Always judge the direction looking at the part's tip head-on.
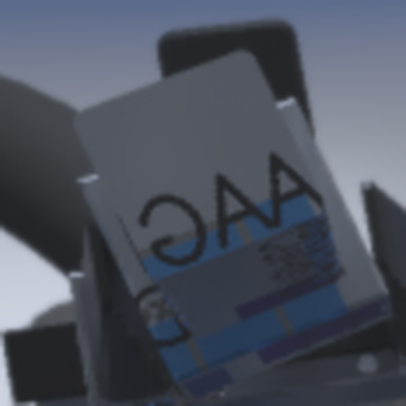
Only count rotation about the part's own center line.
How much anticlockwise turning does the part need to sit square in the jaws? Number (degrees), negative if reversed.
-14.9

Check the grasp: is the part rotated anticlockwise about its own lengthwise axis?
Yes
